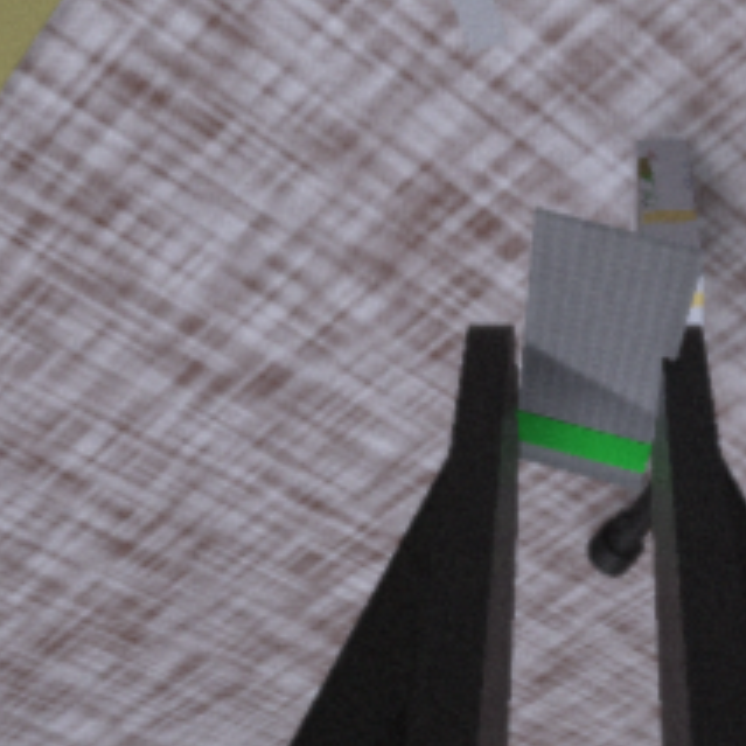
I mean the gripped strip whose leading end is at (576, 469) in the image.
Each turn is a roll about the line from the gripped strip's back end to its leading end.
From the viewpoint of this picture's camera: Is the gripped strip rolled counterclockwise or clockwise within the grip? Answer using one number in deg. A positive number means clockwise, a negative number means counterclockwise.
14
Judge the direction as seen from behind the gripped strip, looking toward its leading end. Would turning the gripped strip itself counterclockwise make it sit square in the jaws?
Yes
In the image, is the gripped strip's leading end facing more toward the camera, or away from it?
Away
